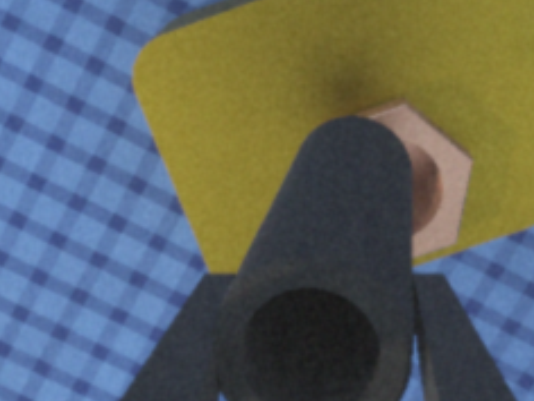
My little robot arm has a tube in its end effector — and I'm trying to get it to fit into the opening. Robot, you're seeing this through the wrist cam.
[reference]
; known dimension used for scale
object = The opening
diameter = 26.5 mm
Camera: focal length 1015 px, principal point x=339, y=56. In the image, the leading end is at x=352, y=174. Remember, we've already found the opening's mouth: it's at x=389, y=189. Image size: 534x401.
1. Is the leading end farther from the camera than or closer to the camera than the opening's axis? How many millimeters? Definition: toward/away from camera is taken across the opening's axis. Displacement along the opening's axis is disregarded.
13.1 mm closer
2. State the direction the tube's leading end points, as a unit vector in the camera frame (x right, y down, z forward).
[0.07, -0.13, 0.99]
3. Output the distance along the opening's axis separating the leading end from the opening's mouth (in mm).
25.7
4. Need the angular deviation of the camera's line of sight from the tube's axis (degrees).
15
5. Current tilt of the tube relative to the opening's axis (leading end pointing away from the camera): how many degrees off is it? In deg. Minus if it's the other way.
4
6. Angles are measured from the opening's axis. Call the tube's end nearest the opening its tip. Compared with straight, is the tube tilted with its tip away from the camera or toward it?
It's tilted with its tip away from the camera.
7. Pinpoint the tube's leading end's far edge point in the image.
x=358, y=232
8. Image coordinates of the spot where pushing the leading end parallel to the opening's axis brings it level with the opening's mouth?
x=351, y=142
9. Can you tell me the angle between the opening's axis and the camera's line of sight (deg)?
19
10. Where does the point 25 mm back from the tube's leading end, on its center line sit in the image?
x=345, y=206
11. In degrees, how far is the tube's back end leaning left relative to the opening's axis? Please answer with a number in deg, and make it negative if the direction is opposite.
4
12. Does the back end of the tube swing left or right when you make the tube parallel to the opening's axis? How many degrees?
4° right
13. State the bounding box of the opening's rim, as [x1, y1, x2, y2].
[335, 138, 443, 240]
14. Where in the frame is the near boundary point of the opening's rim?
x=384, y=138
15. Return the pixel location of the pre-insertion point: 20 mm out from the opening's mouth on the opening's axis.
x=393, y=218
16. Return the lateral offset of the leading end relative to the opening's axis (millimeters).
15.3
